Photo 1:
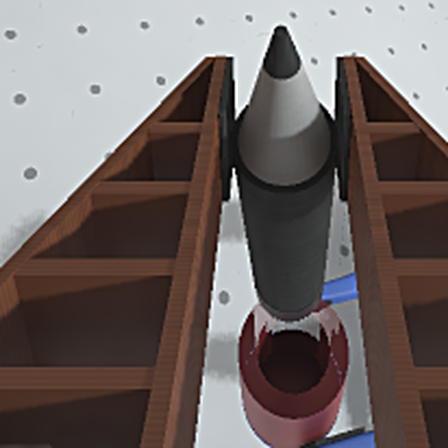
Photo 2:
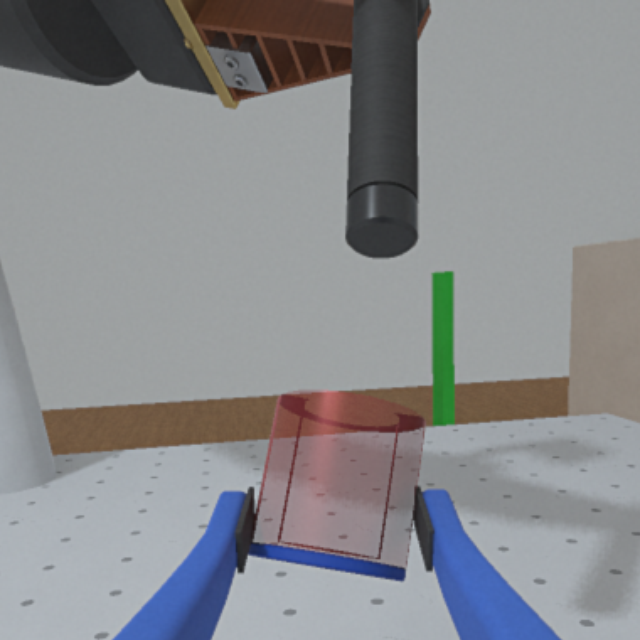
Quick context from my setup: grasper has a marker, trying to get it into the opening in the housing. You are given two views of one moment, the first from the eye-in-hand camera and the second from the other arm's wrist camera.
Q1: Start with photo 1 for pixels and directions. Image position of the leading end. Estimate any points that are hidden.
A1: (289, 282)
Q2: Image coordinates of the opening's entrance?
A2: (293, 349)
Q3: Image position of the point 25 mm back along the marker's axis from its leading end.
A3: (288, 247)
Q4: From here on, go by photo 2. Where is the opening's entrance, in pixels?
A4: (351, 413)
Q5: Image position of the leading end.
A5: (381, 241)
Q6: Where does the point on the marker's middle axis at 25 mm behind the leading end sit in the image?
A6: (383, 152)
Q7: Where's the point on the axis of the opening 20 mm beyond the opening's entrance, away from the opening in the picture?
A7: (365, 326)
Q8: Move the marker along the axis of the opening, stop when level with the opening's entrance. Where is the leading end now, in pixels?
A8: (353, 415)
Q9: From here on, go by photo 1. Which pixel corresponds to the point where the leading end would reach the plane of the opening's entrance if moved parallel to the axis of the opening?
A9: (287, 348)
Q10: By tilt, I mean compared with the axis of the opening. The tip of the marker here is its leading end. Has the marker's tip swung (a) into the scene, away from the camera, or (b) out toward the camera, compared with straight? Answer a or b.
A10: a
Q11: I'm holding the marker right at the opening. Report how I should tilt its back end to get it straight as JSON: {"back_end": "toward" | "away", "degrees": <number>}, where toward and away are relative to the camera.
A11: {"back_end": "away", "degrees": 8}
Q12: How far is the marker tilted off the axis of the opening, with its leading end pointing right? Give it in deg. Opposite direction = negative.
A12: +1
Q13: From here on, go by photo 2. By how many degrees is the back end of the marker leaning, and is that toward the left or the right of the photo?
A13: 7°, toward the left.
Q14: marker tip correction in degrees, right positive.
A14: -7
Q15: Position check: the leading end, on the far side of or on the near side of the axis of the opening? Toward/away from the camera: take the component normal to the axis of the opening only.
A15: far side
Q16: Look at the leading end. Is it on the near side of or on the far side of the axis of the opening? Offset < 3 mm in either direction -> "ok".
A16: ok
